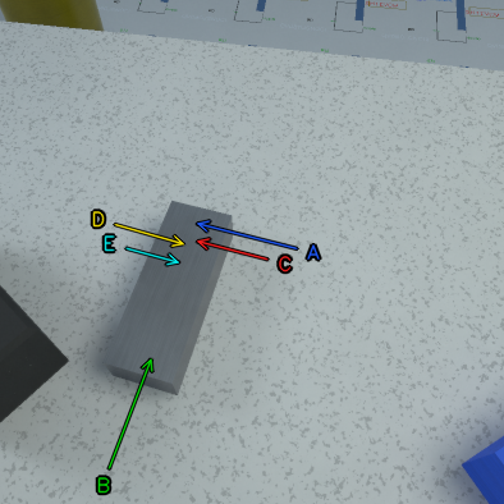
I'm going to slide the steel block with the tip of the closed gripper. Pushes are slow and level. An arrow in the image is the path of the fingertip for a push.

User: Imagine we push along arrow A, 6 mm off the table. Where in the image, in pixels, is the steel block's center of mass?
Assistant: (174, 293)

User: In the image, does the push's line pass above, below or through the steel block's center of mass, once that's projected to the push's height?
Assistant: Above it

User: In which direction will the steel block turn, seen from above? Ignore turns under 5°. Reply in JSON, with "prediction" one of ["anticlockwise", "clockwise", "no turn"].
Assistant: {"prediction": "anticlockwise"}
